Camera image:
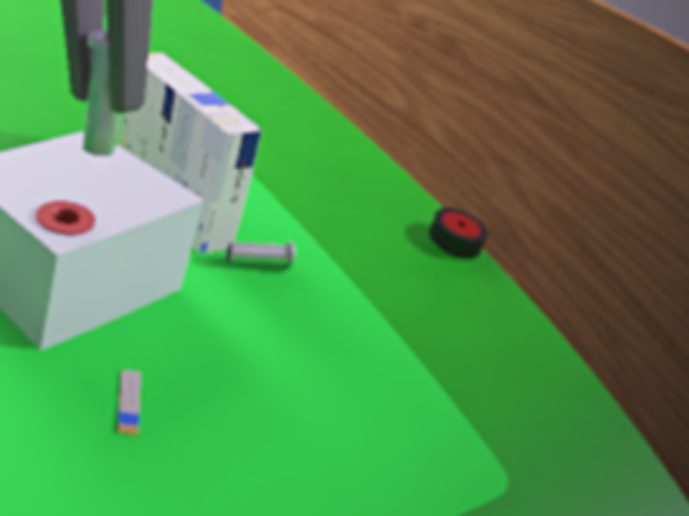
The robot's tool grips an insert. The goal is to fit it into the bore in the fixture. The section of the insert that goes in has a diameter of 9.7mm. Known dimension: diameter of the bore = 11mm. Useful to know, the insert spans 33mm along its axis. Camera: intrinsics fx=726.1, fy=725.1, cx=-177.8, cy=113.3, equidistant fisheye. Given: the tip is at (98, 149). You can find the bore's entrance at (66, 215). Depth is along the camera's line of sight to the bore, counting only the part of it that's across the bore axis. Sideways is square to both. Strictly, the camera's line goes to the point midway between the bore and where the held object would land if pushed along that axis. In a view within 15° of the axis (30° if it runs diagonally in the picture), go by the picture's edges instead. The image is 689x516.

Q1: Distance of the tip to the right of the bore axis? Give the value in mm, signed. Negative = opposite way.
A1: 7.3

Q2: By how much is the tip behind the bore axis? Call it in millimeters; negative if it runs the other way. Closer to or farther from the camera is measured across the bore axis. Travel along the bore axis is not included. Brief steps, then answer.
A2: Tip at (98, 149), bore at (66, 215)
Gap along the axis ≈ 55.5 mm
Pushed straight in, it lands at (71, 304)
Its miss has a component of 86.4 px toward the viewer
Scale that way ≈ 1.62 px/mm
Offset = 86.4 / 1.62 = 53.3 mm
Final answer: -53.3
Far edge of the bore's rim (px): (67, 208)
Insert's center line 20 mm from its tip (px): (107, 82)
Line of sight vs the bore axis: 59°
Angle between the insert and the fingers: 10°
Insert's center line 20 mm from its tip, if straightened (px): (107, 82)
